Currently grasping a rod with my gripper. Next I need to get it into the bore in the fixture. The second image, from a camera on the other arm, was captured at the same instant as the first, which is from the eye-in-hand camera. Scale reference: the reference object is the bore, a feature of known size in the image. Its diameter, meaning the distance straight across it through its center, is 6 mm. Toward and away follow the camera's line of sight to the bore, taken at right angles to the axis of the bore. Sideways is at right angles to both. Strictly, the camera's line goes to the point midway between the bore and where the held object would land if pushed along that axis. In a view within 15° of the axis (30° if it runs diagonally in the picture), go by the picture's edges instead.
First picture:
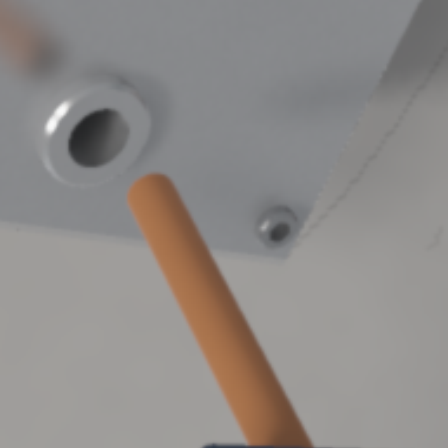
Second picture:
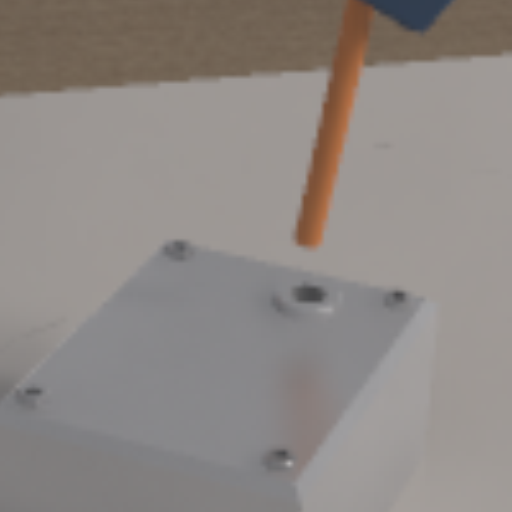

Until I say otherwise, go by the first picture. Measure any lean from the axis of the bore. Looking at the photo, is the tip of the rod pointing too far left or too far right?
It's pointing too far right.
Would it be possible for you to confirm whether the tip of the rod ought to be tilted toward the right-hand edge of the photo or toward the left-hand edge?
It ought to be tilted toward the left-hand edge.
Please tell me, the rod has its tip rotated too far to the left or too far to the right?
Too far to the right.
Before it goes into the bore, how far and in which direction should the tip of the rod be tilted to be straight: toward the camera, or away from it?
5° toward the camera
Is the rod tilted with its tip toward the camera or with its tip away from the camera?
It's tilted 5° with its tip away from the camera.
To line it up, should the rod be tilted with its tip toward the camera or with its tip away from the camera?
Tilt it 5° with its tip toward the camera.
